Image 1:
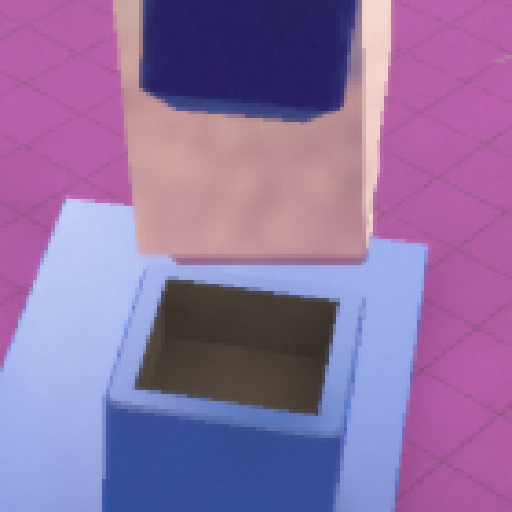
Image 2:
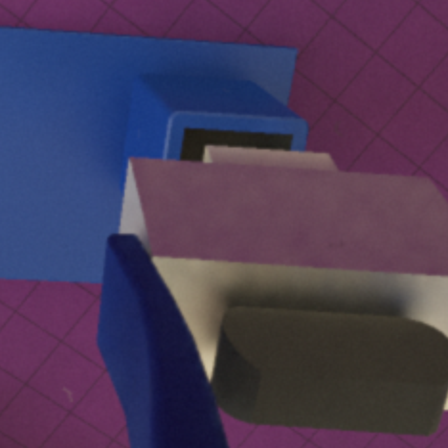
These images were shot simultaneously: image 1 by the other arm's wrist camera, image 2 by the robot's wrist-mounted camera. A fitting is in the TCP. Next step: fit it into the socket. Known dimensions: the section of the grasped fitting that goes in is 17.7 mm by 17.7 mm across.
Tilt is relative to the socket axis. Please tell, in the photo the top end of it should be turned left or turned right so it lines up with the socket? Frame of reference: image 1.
right
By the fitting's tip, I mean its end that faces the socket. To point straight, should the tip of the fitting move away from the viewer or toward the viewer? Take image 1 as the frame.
away
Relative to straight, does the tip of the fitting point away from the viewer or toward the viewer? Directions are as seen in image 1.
toward
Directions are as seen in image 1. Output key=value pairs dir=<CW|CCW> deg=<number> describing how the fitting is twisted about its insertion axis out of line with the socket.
dir=CCW deg=2
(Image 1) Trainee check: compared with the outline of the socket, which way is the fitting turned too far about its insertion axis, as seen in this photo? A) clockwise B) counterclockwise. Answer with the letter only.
B
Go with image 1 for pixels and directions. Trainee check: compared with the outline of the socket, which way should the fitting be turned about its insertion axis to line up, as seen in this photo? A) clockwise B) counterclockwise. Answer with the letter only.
A
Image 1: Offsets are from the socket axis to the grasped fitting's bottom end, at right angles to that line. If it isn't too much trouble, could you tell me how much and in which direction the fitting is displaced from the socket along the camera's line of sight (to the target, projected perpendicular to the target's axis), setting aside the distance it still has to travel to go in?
1.0 mm away from the camera
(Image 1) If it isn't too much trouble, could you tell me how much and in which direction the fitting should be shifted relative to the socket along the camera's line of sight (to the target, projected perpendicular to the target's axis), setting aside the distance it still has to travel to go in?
1.0 mm toward the camera
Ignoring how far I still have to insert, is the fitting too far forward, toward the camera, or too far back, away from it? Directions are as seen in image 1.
It's too far back.
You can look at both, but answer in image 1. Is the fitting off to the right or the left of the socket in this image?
The right
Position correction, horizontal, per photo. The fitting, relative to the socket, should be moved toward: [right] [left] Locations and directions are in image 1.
Left
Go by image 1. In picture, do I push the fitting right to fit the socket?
No
